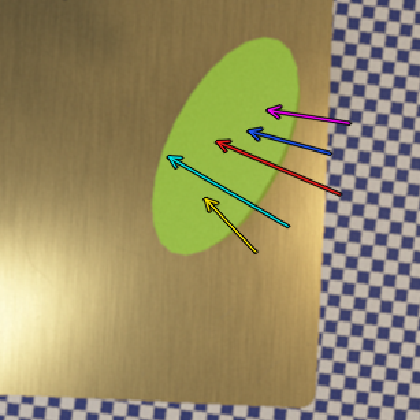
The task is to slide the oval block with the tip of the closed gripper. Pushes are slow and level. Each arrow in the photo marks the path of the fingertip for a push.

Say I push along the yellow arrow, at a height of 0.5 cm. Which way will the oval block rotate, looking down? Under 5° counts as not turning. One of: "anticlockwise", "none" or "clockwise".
clockwise
